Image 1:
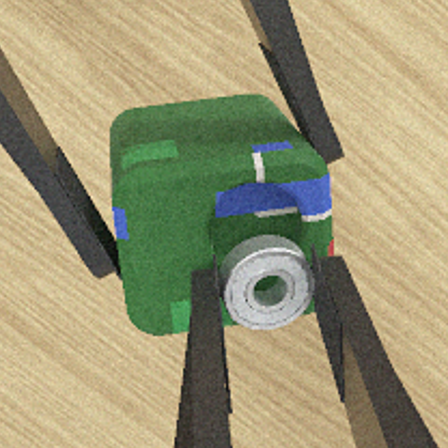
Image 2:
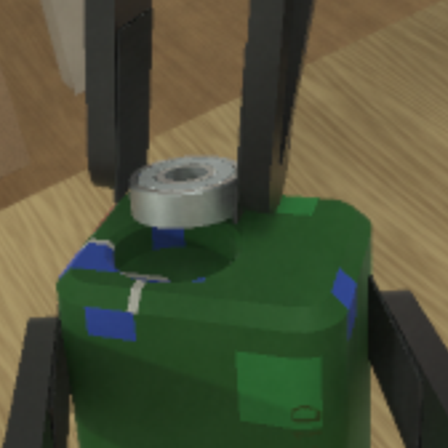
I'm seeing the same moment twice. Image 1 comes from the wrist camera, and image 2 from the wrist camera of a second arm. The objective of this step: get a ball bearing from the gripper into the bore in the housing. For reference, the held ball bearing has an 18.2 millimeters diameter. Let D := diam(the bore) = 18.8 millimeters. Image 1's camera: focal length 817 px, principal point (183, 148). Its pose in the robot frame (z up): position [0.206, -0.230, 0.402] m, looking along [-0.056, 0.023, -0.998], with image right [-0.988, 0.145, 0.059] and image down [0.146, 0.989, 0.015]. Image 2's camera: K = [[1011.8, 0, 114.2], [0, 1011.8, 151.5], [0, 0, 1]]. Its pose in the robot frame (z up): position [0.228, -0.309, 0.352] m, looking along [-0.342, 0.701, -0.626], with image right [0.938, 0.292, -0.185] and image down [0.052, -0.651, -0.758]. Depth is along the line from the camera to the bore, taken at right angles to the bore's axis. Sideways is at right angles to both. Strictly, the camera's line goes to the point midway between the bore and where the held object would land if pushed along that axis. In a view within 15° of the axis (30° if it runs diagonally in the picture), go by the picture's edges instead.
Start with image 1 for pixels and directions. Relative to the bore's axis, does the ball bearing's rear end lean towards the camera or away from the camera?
Away

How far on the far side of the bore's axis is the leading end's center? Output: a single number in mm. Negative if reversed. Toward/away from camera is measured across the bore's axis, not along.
8.6

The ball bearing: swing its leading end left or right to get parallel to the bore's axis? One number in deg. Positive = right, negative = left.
2
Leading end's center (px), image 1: (262, 275)
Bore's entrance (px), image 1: (256, 229)
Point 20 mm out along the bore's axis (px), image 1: (277, 274)
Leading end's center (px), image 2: (189, 206)
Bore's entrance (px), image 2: (173, 246)
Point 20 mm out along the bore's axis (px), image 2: (162, 124)
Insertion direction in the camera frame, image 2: [0.10, 0.91, 0.41]
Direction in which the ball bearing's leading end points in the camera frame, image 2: [0.12, 0.95, 0.29]
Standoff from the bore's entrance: 2.0 mm
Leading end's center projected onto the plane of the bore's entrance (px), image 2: (190, 217)
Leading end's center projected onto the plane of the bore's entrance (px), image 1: (260, 271)

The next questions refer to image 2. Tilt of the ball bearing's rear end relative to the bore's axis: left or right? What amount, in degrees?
Left, 2 deg
